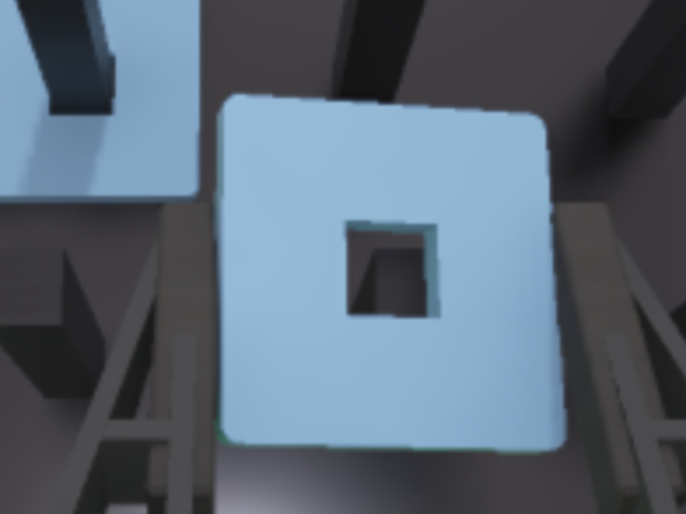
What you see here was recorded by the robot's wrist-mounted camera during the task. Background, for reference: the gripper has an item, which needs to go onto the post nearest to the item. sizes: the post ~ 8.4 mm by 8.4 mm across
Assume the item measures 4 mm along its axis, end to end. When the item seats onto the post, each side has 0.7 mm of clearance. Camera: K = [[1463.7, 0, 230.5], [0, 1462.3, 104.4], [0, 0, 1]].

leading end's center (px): [381, 277]
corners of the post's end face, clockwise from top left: [374, 247], [452, 247], [456, 324], [377, 324]
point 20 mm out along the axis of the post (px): [440, 240]
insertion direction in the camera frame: [0.00, 0.33, 0.94]
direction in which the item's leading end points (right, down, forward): [-0.20, 0.30, 0.93]
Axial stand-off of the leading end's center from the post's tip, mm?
Unclear from nearly end-on: about 0 to 12 mm. A side view would settle it.
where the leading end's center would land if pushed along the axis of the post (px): [375, 288]
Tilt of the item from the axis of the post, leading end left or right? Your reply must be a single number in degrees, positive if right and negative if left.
-12
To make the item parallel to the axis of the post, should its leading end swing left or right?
right
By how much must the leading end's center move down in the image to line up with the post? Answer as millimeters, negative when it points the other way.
-0.4
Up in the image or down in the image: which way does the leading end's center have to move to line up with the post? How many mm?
up, 0.4 mm
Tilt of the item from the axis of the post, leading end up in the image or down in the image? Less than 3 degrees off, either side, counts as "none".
none
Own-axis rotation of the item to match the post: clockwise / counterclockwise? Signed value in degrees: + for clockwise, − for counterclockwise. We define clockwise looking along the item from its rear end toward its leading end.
0
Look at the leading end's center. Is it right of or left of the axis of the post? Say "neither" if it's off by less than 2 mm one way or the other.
left
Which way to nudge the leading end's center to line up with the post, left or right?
right
